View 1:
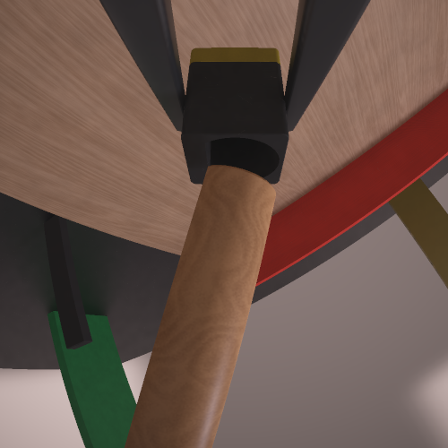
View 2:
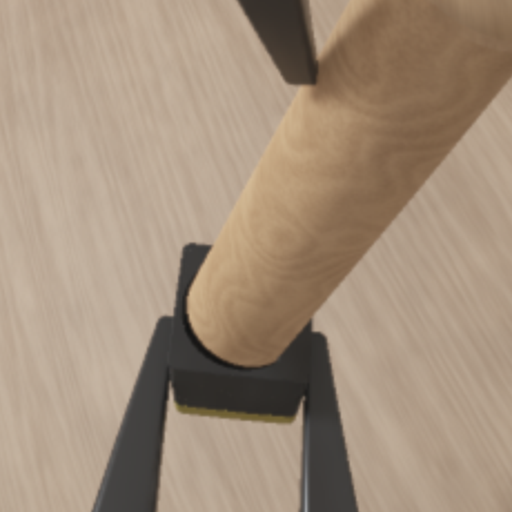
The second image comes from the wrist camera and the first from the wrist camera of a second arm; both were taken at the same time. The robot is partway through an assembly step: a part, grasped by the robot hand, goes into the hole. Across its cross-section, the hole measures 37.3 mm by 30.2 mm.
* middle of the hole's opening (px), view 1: [234, 162]
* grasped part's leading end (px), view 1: [234, 183]
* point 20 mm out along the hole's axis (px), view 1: [234, 206]
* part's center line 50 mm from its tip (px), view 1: [200, 311]
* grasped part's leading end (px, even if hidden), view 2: [243, 313]
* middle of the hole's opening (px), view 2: [243, 310]
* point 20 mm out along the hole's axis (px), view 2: [246, 283]
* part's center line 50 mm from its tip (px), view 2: [303, 226]
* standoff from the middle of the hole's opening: 13 mm
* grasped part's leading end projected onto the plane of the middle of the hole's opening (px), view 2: [242, 329]
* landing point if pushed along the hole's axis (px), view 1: [234, 155]
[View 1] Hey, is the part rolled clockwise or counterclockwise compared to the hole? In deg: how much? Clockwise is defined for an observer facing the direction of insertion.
0.0 deg
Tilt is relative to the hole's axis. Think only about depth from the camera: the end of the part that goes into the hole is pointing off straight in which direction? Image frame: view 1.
Toward the camera
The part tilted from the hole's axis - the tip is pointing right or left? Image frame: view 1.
right
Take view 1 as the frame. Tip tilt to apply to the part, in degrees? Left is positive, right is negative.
+13.8°
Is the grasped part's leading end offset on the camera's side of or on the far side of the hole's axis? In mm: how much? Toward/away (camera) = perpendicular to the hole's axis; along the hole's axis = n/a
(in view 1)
camera's side, 6 mm
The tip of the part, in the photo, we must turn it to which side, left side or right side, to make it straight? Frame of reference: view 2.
right
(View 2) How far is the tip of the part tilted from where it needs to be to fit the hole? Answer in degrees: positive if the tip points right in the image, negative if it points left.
-13.8°
